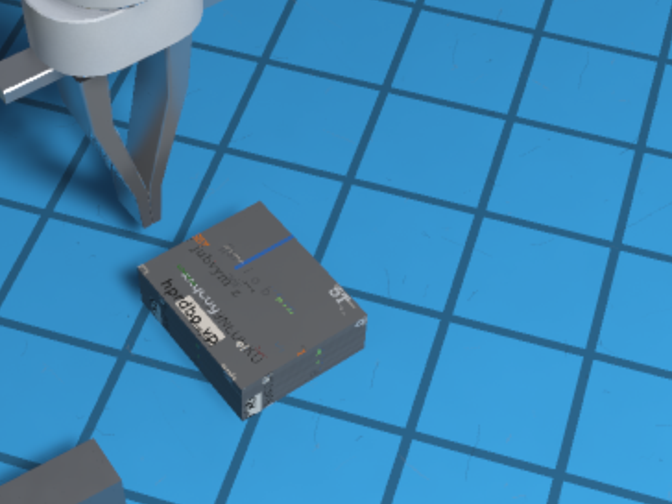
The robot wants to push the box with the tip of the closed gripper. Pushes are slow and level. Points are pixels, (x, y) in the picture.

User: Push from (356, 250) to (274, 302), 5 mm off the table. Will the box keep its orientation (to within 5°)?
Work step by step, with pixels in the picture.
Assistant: In the picture, it goes mostly left.
The center of mass is at (251, 308). Projected to the push's height, it's at (251, 316).
The push's line passes through the center of mass.
Pushing left, through the center of mass, slides it with almost no turn.
Answer: Yes
